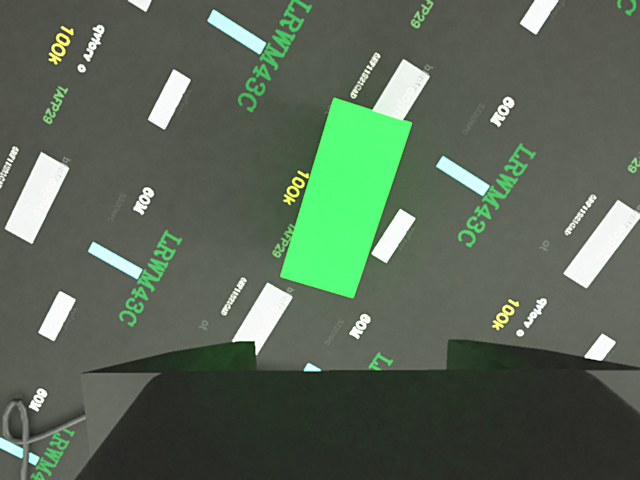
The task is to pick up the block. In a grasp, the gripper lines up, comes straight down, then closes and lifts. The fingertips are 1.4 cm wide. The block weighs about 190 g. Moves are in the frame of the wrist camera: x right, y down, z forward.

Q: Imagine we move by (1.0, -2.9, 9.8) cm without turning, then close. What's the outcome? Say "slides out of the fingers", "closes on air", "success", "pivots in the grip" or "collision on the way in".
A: collision on the way in
